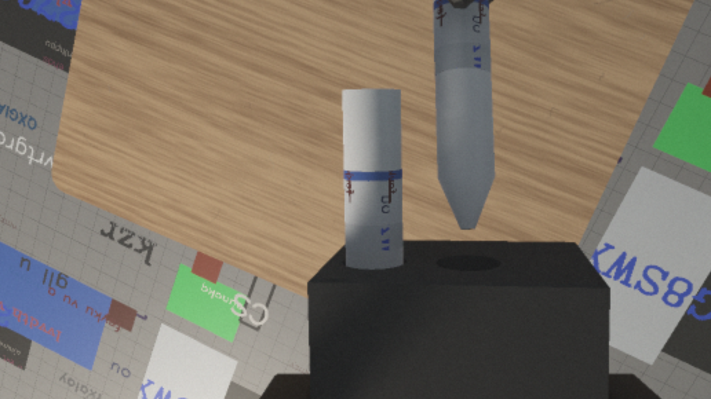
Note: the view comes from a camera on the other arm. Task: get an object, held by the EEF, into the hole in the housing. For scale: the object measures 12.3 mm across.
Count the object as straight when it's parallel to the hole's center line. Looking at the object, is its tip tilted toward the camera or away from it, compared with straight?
toward
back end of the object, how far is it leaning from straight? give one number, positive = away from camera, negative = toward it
+14°
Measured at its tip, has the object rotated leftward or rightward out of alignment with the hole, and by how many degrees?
Rightward, 2°
